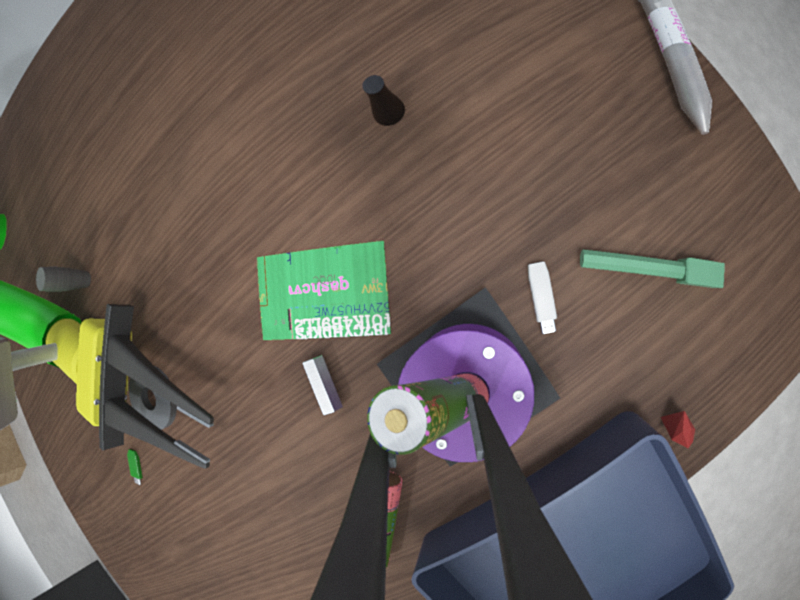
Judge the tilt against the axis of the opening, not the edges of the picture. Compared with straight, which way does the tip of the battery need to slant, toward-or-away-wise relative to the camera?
Toward the camera
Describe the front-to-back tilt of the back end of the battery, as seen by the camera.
Leaning toward the camera
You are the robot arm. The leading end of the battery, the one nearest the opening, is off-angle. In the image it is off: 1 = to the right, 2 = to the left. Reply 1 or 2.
1
